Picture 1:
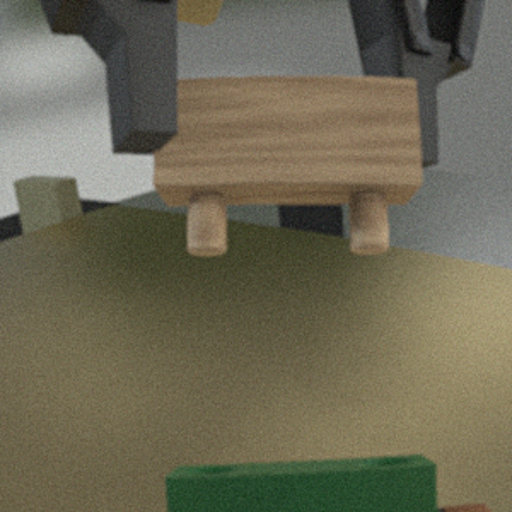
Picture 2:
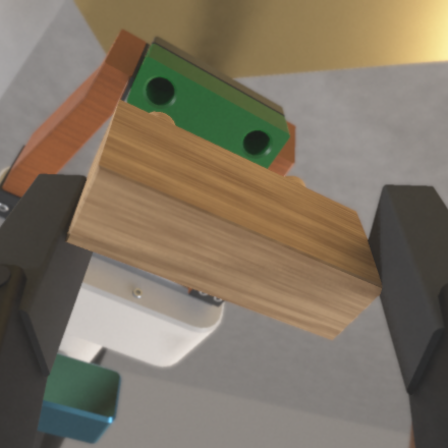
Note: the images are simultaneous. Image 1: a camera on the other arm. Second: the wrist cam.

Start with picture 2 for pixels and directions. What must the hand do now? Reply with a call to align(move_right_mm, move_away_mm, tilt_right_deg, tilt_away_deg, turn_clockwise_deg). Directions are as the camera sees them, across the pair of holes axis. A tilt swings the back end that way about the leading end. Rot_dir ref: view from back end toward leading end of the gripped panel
align(-4.6, 9.2, -1, -2, 1)
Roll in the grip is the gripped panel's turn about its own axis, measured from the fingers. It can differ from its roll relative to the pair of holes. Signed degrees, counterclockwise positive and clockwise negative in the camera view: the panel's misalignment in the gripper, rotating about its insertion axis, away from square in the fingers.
-27.6°
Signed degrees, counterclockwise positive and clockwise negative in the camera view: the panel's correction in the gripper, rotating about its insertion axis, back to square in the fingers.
27.6°
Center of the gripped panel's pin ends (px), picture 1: (288, 251)
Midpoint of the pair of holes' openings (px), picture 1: (300, 466)
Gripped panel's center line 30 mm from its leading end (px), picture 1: (287, 123)
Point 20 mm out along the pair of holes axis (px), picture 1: (295, 366)
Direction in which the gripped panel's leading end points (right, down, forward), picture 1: [0.01, 1.00, -0.01]
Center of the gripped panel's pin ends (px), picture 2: (225, 159)
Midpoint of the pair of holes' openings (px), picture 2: (209, 119)
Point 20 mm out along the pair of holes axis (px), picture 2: (208, 147)
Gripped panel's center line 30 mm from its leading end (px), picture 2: (230, 237)
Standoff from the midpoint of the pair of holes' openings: 45 mm
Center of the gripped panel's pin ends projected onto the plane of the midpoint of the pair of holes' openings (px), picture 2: (224, 91)
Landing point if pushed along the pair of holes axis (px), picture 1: (298, 459)
